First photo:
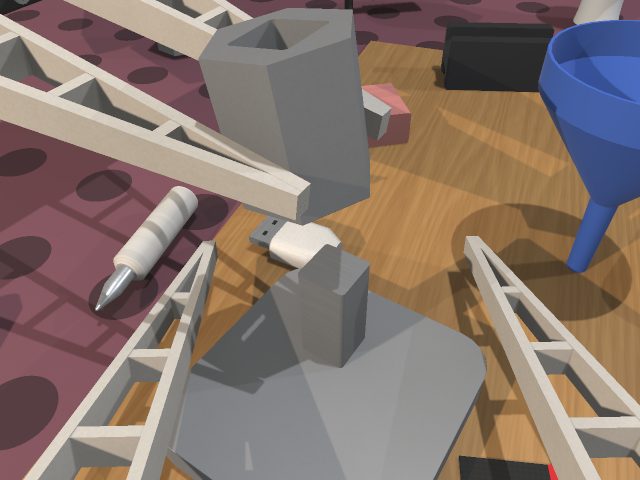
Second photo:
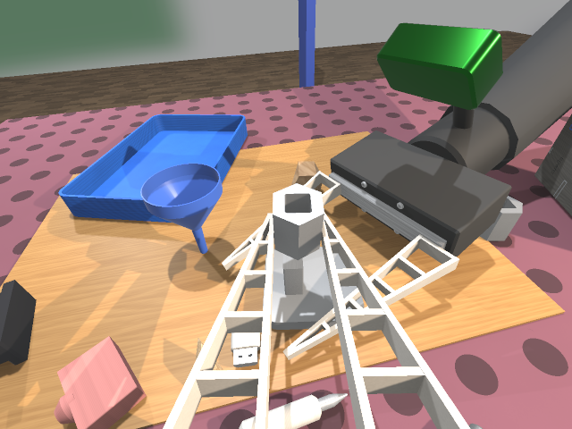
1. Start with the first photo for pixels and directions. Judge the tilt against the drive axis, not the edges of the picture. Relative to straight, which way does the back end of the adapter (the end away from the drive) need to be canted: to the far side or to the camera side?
Camera side
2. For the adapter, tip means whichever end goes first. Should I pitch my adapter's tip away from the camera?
Yes.
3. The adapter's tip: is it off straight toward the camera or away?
Toward, by 3°.
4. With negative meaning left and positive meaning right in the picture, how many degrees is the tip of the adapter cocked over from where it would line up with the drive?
8°
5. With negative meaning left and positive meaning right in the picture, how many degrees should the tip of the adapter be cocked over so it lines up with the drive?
-8°
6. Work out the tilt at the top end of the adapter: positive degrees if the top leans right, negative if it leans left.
-8°
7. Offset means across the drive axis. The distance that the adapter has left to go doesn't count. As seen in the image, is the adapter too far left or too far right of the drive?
Too far left
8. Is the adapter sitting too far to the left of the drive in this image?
Yes
